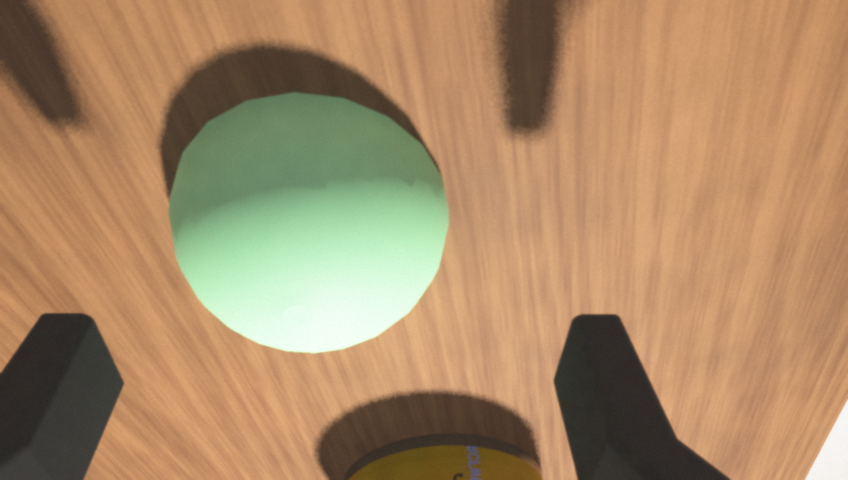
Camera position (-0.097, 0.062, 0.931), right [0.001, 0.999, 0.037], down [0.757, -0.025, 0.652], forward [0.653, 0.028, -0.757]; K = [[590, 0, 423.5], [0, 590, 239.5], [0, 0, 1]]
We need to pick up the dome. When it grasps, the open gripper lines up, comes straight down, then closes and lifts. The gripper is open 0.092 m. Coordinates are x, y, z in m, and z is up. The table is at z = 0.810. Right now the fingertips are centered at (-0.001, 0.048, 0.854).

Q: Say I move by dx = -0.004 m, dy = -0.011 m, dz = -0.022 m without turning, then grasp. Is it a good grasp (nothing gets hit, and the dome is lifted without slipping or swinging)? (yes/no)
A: no

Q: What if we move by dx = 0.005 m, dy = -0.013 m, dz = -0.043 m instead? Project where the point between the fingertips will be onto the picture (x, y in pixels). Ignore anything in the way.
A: (306, 237)

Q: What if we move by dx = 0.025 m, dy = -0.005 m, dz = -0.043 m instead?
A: (340, 289)

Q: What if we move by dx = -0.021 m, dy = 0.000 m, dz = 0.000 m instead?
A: (329, 279)

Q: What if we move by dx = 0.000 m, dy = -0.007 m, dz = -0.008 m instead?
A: (311, 324)

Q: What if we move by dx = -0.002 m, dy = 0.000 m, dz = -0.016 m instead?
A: (345, 291)

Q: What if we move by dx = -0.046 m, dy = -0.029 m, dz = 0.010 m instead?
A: (100, 206)

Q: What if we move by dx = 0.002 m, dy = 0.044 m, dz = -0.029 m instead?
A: (530, 258)
